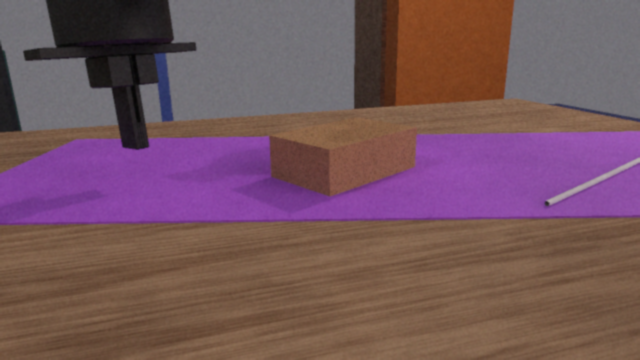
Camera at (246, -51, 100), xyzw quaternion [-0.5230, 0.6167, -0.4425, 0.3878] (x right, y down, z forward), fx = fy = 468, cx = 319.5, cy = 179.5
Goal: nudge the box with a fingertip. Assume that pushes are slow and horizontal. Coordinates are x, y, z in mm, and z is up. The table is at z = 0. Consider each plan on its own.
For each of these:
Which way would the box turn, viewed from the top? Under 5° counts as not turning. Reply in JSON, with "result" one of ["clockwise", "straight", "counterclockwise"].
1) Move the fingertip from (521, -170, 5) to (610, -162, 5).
{"result": "counterclockwise"}
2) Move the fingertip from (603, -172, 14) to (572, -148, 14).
{"result": "clockwise"}
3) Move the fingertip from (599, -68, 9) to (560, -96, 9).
{"result": "counterclockwise"}
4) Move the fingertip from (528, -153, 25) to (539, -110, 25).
{"result": "clockwise"}
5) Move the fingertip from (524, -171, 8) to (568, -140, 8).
{"result": "counterclockwise"}
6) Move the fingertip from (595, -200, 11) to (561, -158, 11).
{"result": "clockwise"}
